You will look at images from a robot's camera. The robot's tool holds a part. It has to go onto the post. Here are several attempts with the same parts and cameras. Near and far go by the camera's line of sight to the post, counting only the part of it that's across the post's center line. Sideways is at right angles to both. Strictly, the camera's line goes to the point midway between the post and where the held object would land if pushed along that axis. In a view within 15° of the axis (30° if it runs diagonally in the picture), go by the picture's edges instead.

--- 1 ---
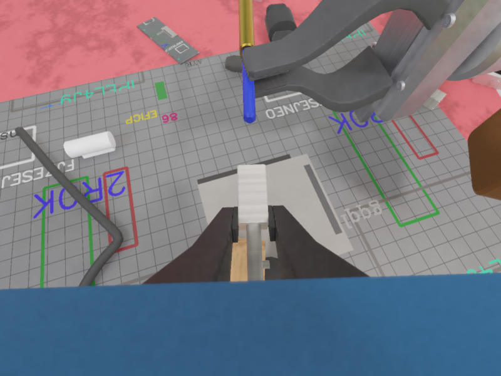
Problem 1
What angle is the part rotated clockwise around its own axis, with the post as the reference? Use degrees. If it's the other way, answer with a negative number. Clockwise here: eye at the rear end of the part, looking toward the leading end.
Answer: 0
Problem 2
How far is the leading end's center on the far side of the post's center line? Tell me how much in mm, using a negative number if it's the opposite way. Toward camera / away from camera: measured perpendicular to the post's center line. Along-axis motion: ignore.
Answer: 0.0
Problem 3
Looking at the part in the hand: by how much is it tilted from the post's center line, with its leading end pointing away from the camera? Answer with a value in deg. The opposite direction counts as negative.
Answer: 0
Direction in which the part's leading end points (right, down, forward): [-0.03, -0.93, 0.35]

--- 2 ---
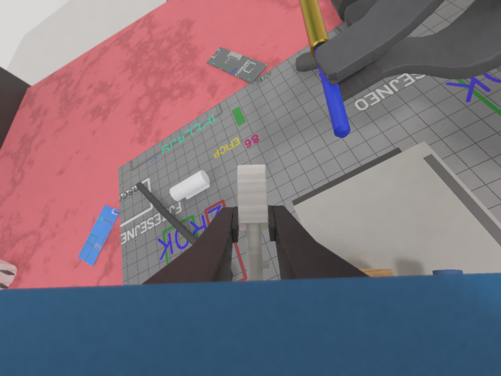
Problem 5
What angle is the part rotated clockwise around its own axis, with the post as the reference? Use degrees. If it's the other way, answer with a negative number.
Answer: 24
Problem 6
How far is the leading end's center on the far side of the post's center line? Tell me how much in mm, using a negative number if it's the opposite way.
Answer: 9.8
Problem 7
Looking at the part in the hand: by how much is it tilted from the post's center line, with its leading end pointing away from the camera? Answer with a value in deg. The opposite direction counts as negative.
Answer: -1
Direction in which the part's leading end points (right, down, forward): [-0.03, -0.93, 0.35]

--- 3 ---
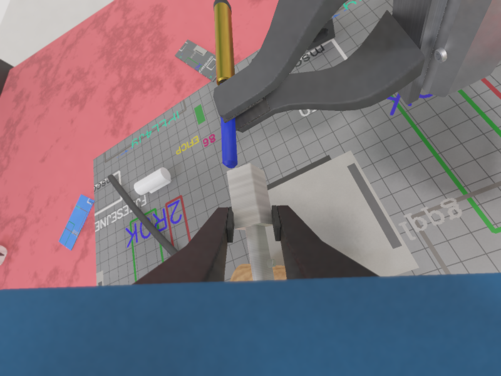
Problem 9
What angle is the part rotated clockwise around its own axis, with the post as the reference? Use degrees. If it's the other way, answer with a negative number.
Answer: -3
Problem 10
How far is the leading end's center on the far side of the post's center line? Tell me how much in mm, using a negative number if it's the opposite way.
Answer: -2.9
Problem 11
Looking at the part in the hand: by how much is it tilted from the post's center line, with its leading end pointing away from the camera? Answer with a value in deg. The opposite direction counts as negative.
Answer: 1
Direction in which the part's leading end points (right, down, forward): [-0.16, -0.94, 0.29]

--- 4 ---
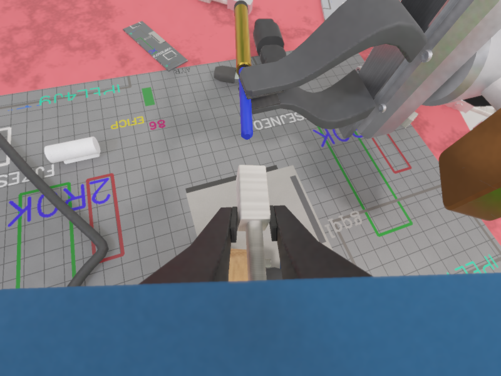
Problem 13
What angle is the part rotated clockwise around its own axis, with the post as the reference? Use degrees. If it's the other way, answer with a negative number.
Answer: 4
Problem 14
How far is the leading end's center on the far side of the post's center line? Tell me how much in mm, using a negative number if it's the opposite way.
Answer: -3.7
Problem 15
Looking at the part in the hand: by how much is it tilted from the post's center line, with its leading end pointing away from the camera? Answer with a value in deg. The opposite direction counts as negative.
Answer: 7
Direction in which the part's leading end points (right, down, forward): [-0.06, -0.88, 0.48]

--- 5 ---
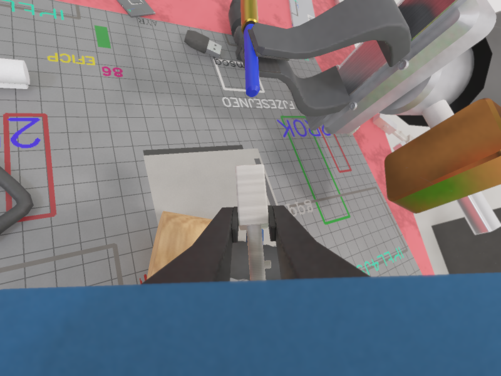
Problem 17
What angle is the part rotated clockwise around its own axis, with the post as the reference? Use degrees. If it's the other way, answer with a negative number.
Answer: -25
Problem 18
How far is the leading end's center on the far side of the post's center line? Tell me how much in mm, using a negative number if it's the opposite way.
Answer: 3.6
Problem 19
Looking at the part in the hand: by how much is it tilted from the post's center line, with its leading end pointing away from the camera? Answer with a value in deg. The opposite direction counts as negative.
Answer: -3
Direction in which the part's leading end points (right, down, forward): [-0.07, -0.95, 0.30]

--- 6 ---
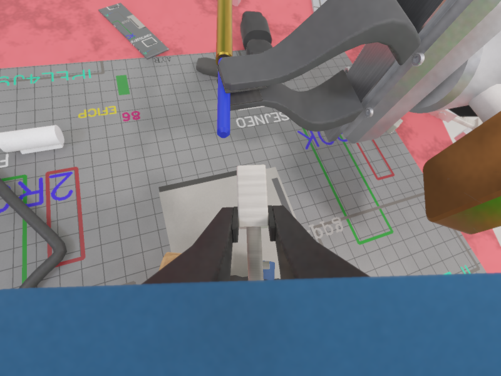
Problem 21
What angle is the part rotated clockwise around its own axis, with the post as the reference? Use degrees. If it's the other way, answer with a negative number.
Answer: -9
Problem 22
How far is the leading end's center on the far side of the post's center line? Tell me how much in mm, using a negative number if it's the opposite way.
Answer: 1.1
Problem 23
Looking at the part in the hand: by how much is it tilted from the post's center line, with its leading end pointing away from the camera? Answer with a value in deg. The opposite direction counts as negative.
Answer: -8
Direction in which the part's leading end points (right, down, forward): [-0.04, -0.97, 0.23]

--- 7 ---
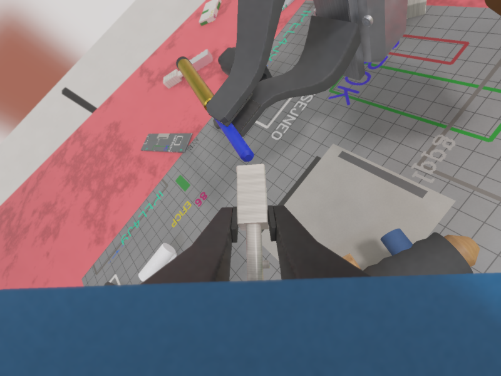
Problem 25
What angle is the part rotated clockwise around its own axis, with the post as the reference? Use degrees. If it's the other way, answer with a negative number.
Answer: 22
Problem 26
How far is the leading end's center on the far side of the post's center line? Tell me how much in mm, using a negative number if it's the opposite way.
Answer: 0.2
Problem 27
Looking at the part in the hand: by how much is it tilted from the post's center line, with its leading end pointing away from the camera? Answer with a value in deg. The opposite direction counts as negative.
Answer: -7
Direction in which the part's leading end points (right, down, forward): [-0.03, -0.93, 0.35]

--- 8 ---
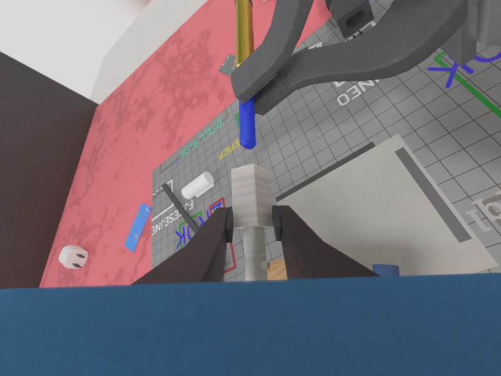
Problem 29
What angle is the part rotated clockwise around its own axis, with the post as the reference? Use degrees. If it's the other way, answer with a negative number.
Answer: 6
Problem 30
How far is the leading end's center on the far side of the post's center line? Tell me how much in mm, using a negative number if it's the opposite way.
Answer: 1.1
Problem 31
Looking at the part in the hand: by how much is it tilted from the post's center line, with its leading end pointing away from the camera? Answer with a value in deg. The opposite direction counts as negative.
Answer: -7
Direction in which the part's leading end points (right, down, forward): [-0.05, -0.97, 0.24]
